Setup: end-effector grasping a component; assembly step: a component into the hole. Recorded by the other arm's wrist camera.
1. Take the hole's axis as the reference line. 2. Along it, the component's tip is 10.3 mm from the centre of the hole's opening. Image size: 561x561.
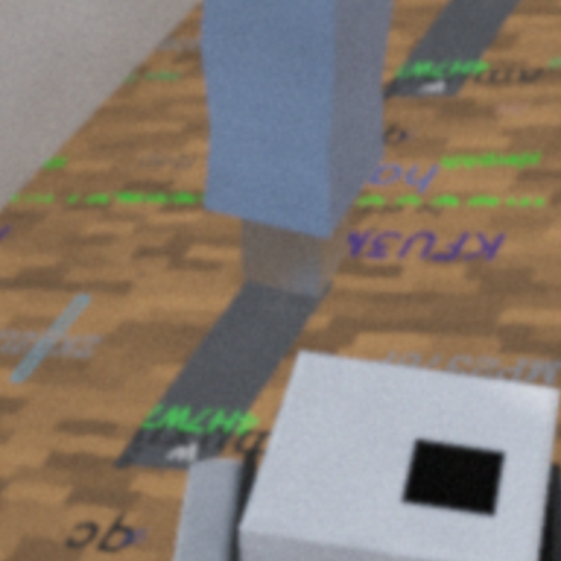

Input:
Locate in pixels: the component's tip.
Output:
(295, 267)

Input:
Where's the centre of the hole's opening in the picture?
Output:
(454, 476)

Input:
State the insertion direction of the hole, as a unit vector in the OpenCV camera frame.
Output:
[-0.06, 0.77, 0.63]

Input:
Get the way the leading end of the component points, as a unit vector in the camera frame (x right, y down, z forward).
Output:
[-0.07, 0.80, 0.60]

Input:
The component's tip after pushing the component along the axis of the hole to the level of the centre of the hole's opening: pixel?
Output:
(294, 354)

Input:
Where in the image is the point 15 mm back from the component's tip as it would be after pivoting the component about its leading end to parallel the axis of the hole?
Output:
(296, 125)

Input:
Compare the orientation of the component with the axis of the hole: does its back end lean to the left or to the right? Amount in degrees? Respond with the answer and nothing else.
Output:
0°

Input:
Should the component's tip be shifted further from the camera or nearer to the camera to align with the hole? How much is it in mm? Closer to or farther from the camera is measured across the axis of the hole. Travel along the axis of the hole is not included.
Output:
15.1 mm nearer

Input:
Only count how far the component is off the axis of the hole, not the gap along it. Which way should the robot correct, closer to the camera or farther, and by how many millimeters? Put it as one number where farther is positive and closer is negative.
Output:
-15.1 mm

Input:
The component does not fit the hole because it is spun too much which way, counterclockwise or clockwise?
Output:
clockwise

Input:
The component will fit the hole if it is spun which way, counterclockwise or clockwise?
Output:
counterclockwise

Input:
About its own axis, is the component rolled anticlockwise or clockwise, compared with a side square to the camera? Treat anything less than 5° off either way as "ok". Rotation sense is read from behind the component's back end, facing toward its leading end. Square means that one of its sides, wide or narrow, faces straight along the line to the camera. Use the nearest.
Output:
clockwise

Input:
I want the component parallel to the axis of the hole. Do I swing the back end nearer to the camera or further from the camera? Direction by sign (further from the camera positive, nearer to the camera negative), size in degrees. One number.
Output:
-2

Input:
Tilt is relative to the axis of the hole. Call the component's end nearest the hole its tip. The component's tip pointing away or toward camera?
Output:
toward
